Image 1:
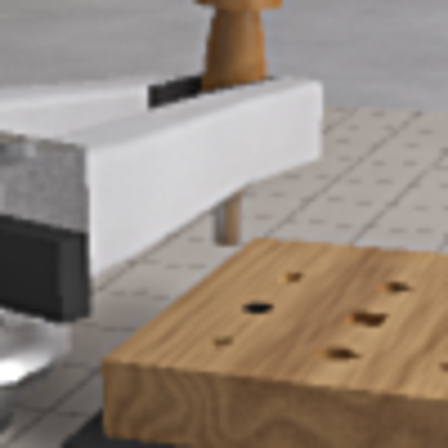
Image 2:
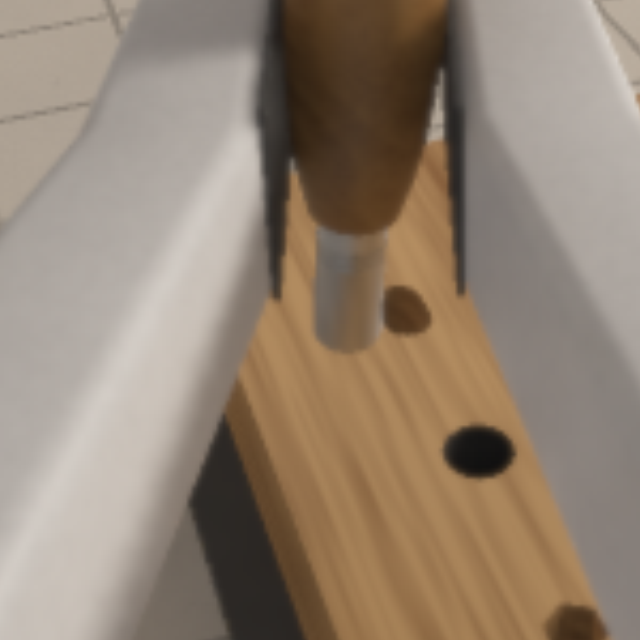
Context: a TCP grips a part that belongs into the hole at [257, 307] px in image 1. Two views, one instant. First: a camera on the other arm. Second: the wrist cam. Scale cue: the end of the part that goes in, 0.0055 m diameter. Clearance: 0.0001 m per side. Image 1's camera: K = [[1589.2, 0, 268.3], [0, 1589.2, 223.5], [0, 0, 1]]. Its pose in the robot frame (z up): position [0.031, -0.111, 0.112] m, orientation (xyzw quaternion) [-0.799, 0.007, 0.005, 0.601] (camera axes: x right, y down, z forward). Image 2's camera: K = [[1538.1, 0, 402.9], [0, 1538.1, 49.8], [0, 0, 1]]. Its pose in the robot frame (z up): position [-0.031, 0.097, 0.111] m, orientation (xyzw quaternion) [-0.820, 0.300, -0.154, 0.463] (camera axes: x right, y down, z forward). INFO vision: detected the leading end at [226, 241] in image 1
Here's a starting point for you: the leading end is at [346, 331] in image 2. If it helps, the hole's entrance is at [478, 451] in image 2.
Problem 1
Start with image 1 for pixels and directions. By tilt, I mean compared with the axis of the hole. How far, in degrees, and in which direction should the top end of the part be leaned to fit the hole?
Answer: 4° to the left

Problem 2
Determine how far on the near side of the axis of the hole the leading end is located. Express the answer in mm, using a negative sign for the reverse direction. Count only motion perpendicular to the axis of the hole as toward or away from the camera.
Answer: -10

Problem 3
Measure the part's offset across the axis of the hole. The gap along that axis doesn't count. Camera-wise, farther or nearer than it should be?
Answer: Farther

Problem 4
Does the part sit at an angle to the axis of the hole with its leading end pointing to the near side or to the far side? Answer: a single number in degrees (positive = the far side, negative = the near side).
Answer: 3

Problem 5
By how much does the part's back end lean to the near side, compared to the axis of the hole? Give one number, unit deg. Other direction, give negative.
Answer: 3
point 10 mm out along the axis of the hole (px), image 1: [256, 255]
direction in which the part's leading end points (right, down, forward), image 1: [-0.05, 0.94, 0.33]
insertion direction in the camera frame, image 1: [0.02, 0.96, 0.28]
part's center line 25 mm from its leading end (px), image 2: [362, 68]
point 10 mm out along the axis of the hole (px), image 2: [479, 360]
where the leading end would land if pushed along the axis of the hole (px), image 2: [351, 419]
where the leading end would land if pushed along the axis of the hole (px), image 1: [227, 291]

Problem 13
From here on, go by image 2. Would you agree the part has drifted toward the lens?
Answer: No
